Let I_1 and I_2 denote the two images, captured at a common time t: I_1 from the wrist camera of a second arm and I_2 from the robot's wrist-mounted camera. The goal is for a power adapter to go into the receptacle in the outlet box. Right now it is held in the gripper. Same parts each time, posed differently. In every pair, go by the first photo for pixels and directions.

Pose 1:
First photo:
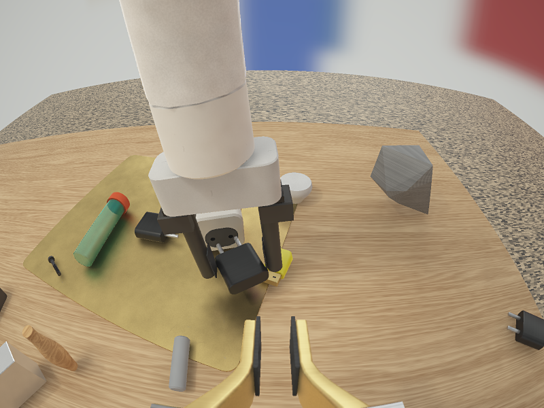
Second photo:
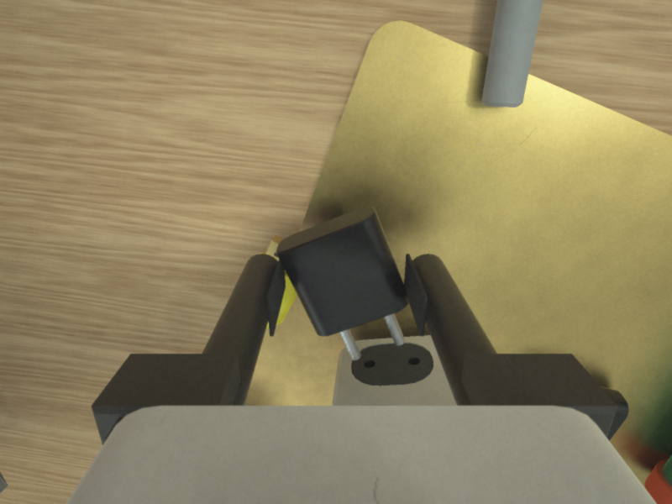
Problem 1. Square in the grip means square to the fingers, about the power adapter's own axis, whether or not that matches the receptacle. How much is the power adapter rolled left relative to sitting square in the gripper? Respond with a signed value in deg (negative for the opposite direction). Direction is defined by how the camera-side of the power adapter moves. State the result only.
0
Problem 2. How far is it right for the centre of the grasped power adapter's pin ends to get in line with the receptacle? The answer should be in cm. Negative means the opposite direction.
-0.45
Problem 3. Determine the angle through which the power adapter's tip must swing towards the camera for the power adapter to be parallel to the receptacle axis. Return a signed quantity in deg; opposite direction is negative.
1
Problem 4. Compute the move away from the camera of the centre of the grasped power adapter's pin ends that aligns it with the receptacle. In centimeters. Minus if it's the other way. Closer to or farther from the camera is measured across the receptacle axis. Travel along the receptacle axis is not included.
0.50
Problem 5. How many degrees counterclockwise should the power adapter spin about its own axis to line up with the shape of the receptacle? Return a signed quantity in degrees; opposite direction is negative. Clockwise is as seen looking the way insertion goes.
-5
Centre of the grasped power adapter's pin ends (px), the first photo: (226, 241)
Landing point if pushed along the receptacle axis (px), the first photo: (225, 233)
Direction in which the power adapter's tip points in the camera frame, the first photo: [-0.45, -0.56, 0.69]

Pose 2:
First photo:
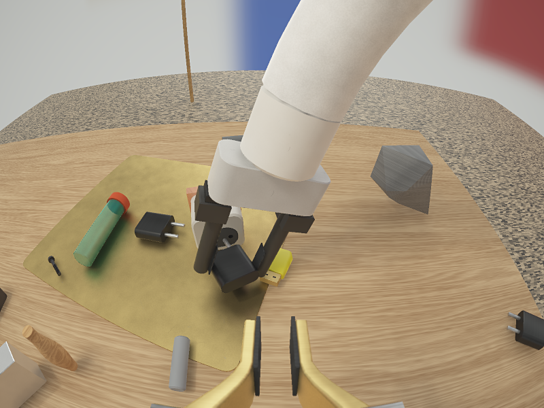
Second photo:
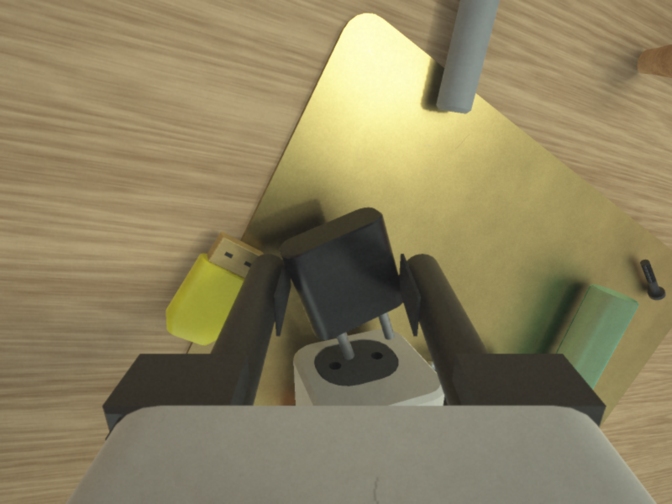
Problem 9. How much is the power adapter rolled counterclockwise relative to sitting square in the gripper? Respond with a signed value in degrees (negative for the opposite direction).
20
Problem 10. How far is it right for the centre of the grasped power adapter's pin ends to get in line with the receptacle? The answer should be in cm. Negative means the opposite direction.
0.66
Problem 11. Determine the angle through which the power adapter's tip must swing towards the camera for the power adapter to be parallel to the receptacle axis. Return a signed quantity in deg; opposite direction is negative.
1
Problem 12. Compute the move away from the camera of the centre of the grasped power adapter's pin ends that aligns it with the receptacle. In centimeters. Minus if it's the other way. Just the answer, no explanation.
-0.13
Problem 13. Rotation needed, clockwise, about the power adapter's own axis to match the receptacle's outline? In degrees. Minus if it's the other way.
-2
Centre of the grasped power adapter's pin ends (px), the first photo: (216, 242)
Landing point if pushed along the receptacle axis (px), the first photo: (215, 239)
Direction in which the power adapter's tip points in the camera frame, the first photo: [-0.52, -0.55, 0.65]

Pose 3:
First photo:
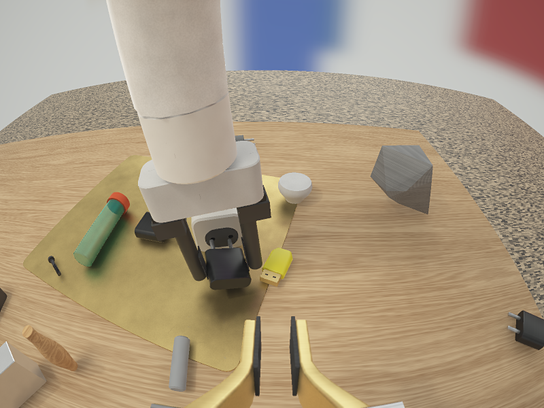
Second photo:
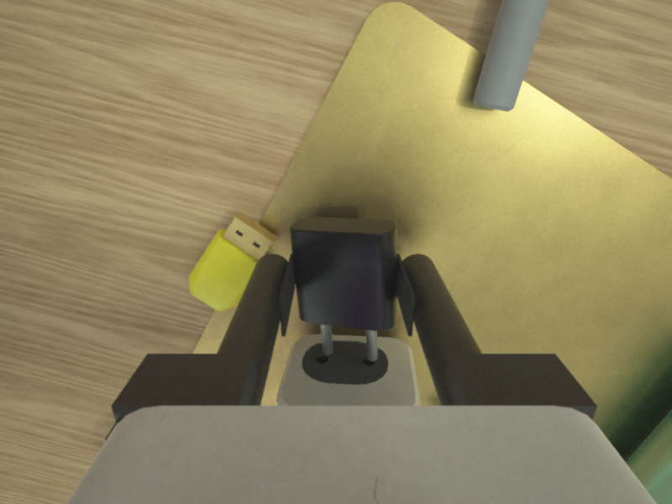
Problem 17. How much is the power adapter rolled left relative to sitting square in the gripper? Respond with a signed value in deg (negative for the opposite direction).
-18
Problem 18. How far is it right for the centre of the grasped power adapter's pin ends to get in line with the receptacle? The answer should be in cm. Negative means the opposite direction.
0.18
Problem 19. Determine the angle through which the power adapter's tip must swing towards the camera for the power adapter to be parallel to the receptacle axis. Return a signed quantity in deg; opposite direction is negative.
0
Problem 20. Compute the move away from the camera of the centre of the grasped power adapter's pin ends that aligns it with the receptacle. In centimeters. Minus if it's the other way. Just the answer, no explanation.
-0.25
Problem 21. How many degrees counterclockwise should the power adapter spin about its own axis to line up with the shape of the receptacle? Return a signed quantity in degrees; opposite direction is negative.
13
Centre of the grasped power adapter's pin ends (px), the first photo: (220, 240)
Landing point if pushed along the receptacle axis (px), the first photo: (220, 239)
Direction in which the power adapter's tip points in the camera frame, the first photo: [-0.29, -0.62, 0.73]

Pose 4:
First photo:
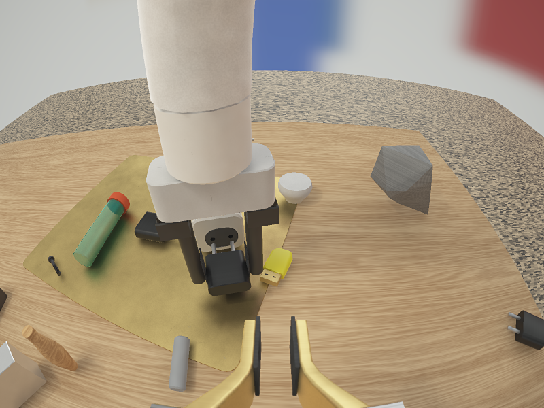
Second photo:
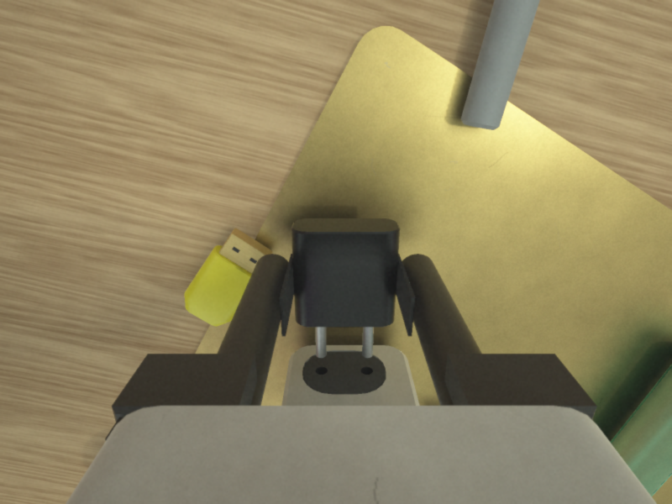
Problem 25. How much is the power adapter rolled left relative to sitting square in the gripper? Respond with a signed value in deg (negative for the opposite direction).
0
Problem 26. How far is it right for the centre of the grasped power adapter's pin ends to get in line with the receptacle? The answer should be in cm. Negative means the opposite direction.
0.00
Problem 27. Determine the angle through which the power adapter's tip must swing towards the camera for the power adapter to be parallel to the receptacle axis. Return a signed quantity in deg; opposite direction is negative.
0
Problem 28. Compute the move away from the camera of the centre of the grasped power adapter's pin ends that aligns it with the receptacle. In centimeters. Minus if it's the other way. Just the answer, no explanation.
0.00
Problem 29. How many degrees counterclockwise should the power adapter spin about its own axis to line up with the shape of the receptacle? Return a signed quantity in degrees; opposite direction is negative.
0
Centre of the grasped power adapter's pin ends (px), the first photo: (222, 243)
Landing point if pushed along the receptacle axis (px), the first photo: (221, 237)
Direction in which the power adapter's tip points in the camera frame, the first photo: [-0.23, -0.63, 0.74]

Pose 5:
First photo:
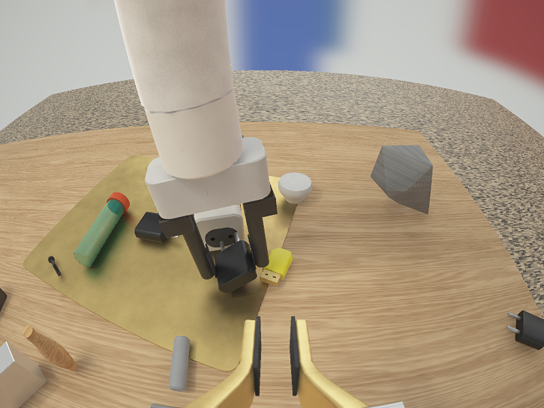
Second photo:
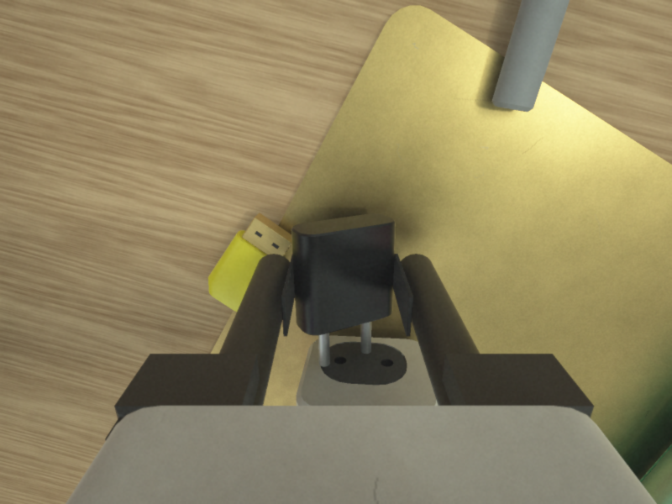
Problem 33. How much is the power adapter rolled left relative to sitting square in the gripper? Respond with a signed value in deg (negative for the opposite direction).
26
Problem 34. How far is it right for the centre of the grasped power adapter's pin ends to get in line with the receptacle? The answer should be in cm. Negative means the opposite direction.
-0.73
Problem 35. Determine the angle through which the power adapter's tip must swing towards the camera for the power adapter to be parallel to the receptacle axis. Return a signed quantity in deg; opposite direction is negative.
-2
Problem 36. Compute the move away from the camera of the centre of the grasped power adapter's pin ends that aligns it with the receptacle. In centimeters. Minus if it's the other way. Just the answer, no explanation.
-0.01
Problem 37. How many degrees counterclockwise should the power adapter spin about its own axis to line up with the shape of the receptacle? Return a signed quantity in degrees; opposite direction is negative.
-32
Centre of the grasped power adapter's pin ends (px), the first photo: (228, 237)
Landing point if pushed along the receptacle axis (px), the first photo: (228, 236)
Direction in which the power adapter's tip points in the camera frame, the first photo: [-0.24, -0.65, 0.72]
